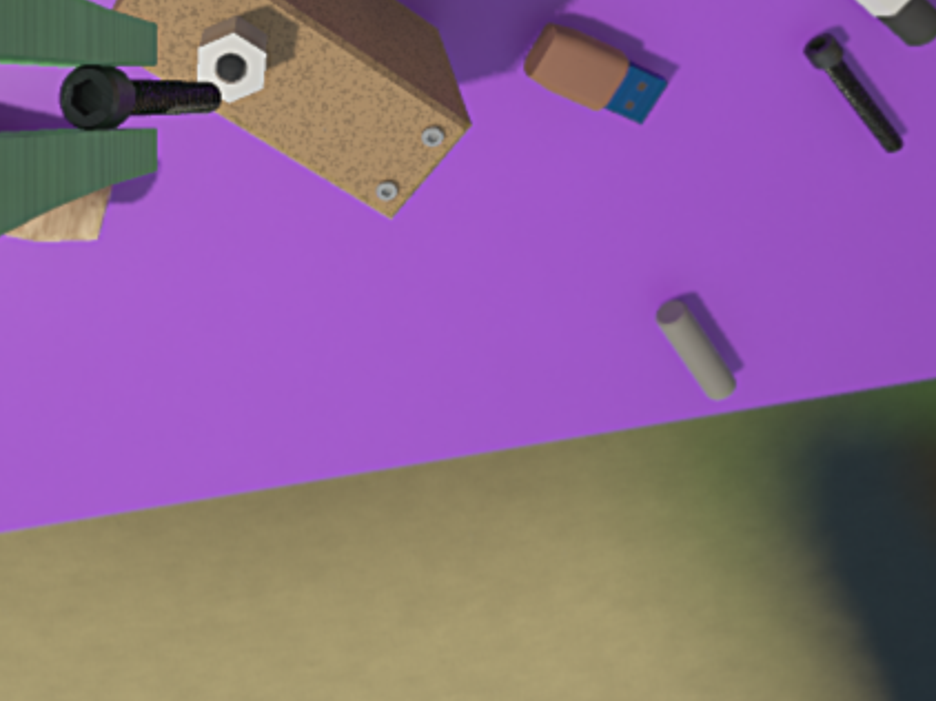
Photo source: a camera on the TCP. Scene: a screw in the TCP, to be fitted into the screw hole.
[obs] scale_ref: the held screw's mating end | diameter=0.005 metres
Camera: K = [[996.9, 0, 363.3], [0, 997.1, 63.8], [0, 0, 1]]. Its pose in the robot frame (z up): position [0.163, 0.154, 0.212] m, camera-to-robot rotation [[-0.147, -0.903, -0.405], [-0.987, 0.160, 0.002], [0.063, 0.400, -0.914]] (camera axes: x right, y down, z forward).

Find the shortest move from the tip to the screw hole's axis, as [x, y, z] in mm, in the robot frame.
[-2.3, -2.3, 0.0]

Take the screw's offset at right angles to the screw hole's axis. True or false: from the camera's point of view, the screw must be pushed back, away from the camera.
True

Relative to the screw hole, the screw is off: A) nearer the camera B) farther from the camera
A

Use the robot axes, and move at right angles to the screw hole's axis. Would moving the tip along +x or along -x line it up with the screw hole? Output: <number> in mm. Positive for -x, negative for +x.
2.3

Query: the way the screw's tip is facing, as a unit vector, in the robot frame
[-0.46, -0.21, -0.86]

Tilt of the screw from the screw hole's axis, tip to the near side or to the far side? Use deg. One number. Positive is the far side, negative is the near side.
22.3
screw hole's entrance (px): [231, 68]
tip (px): [207, 97]
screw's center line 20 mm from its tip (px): [150, 97]
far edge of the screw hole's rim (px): [228, 82]
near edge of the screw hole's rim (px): [233, 54]
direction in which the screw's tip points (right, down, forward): [0.22, 0.03, 0.97]
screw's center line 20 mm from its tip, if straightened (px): [195, 162]
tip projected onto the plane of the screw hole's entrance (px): [215, 58]
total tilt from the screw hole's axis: 30.3°
